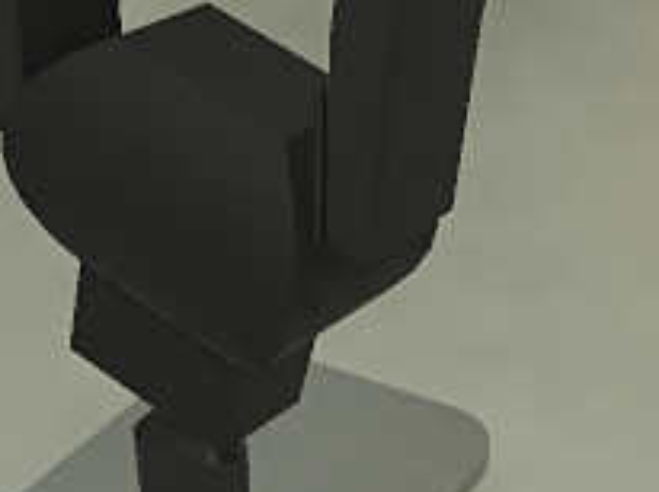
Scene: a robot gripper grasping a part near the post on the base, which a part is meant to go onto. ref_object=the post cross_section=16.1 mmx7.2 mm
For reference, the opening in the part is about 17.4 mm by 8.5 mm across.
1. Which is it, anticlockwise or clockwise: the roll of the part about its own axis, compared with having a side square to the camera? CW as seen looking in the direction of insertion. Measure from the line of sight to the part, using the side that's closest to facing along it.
Clockwise
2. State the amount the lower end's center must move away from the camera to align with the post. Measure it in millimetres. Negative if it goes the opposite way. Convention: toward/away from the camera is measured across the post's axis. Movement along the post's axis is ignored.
0
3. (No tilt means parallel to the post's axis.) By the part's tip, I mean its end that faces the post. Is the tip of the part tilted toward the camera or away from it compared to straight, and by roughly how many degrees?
Away from the camera, 7°
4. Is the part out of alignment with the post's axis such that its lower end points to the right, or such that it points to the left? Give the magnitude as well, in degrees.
Left, 12 degrees
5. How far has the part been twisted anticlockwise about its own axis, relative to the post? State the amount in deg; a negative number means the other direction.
-6
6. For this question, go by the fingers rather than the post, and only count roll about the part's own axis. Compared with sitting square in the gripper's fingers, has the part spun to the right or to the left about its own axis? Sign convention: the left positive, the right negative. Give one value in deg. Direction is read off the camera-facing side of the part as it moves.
0
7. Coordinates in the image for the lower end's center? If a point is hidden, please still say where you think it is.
[185, 374]
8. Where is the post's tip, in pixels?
[188, 426]
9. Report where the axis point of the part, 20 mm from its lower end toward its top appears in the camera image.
[211, 237]
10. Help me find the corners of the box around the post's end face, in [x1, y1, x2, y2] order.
[147, 408, 231, 444]
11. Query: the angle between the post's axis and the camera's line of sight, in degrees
55 degrees
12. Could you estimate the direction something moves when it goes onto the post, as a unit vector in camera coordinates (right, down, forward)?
[0.01, 0.74, 0.67]
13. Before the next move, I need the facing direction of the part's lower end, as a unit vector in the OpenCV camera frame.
[-0.20, 0.66, 0.72]
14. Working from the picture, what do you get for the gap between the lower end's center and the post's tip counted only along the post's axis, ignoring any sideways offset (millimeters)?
7 mm
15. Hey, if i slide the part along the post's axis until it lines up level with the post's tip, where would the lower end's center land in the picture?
[188, 424]
